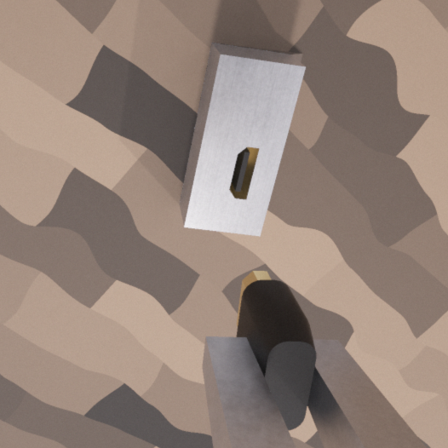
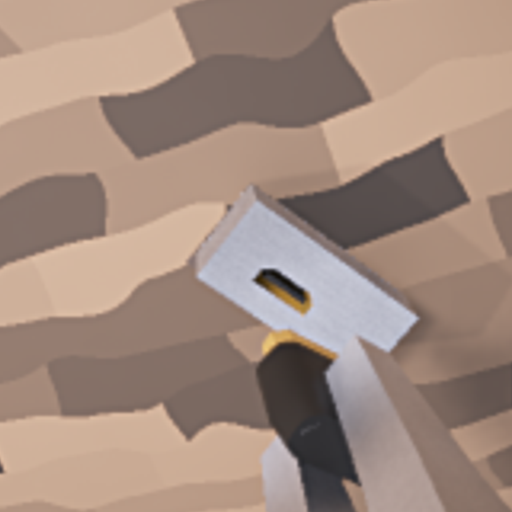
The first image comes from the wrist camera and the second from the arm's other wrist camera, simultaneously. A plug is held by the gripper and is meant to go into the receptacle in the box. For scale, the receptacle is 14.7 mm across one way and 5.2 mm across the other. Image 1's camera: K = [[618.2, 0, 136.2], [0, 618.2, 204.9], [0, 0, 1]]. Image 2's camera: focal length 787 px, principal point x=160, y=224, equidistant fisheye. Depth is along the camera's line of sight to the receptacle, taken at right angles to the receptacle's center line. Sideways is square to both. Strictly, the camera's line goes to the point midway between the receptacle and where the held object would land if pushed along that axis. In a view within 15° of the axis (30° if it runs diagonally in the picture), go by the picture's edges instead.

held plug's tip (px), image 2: x=305, y=351
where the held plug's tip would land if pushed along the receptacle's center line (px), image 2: x=274, y=248
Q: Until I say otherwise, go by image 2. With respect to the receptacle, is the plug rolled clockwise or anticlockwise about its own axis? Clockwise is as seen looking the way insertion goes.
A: anticlockwise
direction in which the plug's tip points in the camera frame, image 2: [-0.04, -0.35, 0.93]
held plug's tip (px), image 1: x=250, y=302
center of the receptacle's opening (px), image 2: x=285, y=289
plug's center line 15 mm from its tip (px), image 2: x=327, y=404
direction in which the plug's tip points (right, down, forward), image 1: [-0.04, -0.35, 0.93]
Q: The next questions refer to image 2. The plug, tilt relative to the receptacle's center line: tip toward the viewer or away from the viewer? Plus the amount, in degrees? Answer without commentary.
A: 3.9° toward
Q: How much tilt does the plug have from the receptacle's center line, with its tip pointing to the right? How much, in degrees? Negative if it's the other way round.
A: -3.1
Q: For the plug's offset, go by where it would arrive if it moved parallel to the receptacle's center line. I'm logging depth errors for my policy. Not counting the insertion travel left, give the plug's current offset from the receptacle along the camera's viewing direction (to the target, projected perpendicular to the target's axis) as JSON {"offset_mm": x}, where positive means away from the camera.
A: {"offset_mm": -10.0}
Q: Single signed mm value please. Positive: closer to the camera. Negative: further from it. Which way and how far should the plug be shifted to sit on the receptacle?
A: -10.0
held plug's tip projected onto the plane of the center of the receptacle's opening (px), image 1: x=214, y=198
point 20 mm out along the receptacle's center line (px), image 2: x=297, y=329
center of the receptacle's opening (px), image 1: x=243, y=173
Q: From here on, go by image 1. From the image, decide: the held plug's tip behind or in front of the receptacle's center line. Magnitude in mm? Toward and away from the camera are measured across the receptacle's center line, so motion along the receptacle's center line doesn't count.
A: 3.5 mm behind
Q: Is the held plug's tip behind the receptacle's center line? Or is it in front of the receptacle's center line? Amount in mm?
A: 3.5 mm behind
